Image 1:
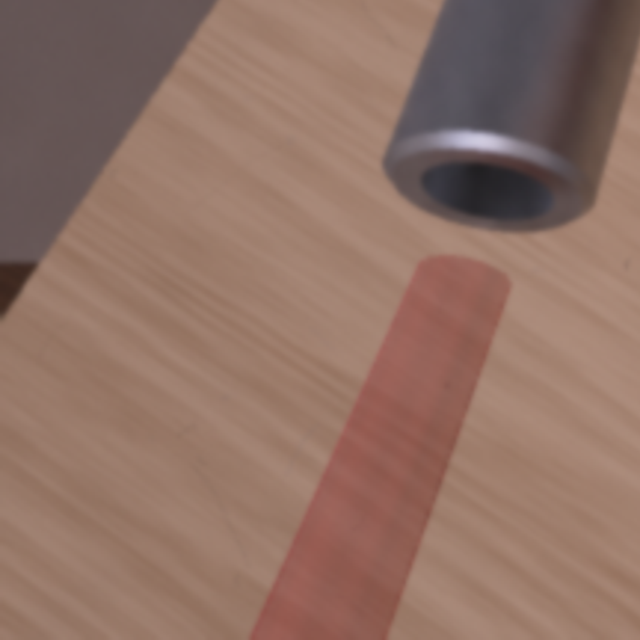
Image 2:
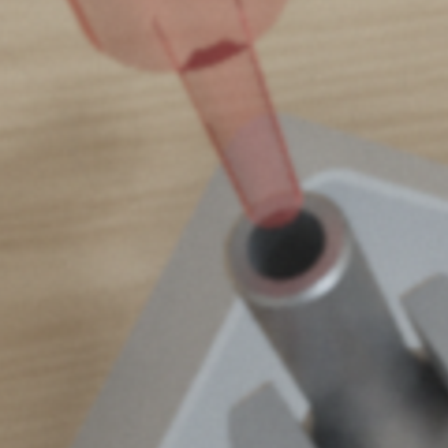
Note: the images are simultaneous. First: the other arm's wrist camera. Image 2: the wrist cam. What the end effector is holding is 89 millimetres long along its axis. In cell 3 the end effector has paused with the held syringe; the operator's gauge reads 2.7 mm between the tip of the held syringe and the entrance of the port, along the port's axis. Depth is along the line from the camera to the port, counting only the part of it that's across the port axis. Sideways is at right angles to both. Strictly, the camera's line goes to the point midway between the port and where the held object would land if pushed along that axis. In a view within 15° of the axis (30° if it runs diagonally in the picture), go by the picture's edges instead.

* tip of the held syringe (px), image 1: (465, 276)
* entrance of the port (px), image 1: (488, 192)
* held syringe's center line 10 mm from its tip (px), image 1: (353, 554)
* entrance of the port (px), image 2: (286, 244)
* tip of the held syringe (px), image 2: (273, 201)
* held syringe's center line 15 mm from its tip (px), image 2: (222, 74)
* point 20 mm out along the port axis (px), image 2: (194, 77)
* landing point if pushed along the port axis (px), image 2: (284, 221)
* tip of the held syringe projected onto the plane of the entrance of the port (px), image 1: (487, 209)
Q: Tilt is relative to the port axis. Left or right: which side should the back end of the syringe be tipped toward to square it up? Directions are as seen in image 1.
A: Right
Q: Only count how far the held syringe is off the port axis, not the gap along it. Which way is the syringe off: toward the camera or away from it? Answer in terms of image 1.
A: Away from the camera, 1.5 mm.
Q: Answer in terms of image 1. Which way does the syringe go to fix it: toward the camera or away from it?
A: Toward the camera, 1.5 mm.
